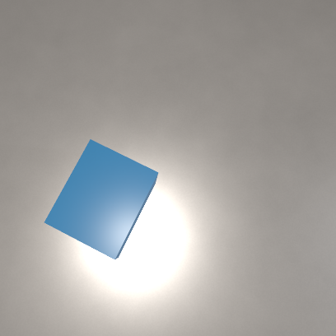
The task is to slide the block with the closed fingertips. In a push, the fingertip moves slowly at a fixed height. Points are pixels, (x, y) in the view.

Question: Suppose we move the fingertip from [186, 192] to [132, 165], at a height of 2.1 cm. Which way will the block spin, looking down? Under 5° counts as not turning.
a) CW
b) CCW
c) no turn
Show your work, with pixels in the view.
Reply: In the view, it goes mostly left.
The center of mass is at [105, 201].
The push's line passes above the center of mass.
Pushing left, above the center of mass, turns it counterclockwise.
Answer: b
